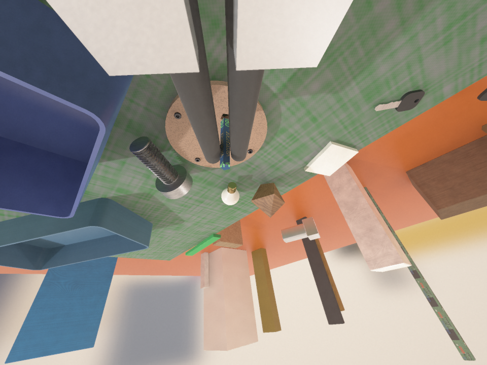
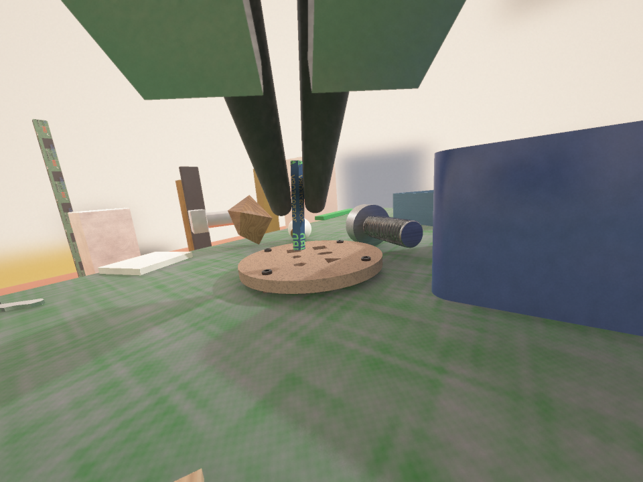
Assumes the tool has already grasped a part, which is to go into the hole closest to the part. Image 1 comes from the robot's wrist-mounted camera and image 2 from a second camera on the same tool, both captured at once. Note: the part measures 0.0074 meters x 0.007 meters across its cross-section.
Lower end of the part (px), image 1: (225, 121)
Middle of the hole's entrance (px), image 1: (225, 117)
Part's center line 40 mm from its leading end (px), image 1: (225, 156)
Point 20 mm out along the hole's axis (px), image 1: (226, 131)
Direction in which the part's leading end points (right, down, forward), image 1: [-0.06, -0.83, 0.56]
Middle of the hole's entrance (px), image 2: (299, 264)
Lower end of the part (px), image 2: (298, 249)
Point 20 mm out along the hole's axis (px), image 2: (296, 231)
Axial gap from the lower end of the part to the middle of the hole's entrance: 10.0 mm
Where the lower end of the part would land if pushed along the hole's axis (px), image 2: (300, 265)
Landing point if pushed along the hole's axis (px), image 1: (224, 114)

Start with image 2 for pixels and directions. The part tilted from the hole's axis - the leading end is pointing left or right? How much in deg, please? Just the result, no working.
Left, 4°

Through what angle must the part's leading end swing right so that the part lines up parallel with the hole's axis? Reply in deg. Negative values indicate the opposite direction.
4

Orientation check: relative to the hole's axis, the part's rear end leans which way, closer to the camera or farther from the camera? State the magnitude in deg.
Farther, 2°

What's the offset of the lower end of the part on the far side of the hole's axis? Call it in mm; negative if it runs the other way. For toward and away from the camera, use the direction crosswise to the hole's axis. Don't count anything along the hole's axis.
-3.2

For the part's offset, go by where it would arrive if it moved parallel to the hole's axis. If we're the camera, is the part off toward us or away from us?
toward us

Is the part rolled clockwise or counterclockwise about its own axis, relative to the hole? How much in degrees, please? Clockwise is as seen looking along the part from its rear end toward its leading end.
Can't tell exactly from this view: probably between 20° clockwise and 12° counterclockwise. I'd look again from closer, or from another side.

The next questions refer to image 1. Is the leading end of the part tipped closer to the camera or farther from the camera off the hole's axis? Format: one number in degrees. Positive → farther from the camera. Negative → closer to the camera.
-2
